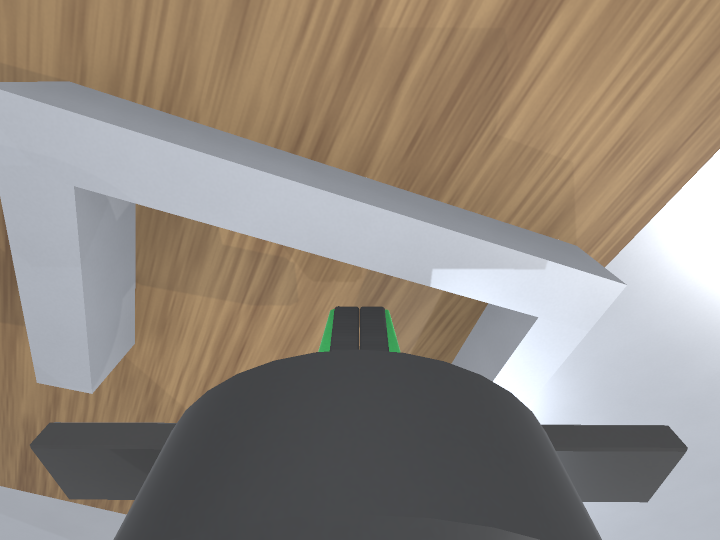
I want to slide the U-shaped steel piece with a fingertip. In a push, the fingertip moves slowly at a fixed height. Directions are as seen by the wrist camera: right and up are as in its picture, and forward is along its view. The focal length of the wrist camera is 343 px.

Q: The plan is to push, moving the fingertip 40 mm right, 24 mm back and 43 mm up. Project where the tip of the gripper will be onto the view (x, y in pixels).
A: [511, 183]

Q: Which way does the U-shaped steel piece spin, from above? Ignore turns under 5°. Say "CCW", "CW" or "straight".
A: CCW
